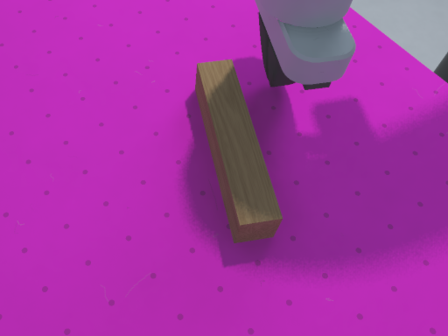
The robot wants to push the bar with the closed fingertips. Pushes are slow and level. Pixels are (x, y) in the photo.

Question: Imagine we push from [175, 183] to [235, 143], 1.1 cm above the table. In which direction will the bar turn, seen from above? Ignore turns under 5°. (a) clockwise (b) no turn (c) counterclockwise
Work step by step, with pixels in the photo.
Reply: In the photo, it goes mostly right.
The center of mass is at [232, 144].
The push's line passes through the center of mass.
Pushing right, through the center of mass, slides it with almost no turn.
Answer: b
